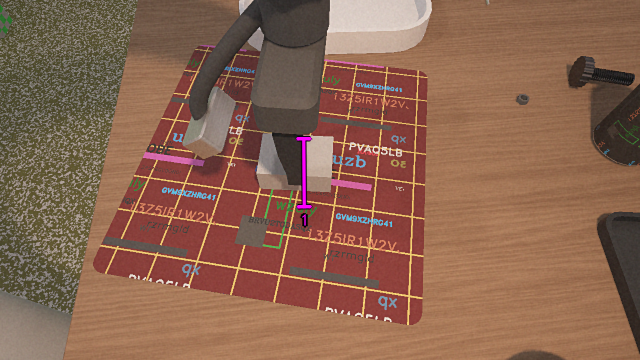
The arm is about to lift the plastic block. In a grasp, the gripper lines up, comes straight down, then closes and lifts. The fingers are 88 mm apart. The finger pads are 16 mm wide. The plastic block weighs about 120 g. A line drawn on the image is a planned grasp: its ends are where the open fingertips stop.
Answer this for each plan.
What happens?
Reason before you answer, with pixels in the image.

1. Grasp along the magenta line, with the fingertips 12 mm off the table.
Open fingertips: (303, 138) and (304, 206)
Way in: clear.
The fingers overlap it by 20 mm from their tips.
Width at the pads: 53 mm
Once gripped, the pads press on it about 5° from head-on.
Weight: about 120 g
Center of mass: (296, 162), 8 mm horizontally from the middle of where it's gripped
The pads can hold that.
Answer: It's held firmly, and lifts cleanly.
